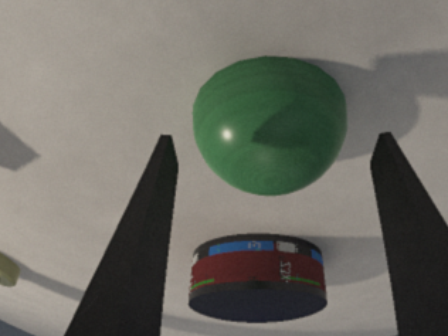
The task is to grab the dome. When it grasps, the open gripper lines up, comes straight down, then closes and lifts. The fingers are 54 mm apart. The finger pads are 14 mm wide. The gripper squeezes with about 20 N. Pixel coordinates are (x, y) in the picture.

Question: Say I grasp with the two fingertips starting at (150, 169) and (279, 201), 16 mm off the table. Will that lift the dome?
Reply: No
